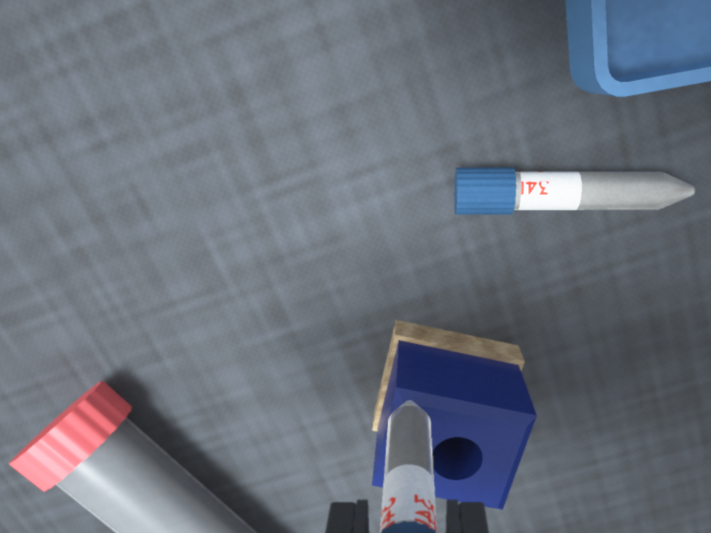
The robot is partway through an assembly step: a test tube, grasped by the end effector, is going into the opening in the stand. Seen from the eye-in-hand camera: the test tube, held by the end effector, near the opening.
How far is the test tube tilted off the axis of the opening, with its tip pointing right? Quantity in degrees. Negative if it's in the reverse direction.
0.0
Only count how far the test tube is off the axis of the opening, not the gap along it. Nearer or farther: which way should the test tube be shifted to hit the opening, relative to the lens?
Farther
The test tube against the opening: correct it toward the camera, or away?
away
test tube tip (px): (409, 404)
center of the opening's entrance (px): (456, 458)
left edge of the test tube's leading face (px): (404, 404)
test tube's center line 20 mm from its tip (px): (409, 463)
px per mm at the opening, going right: 4.7
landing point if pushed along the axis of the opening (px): (409, 404)
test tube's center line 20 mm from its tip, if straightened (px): (409, 463)
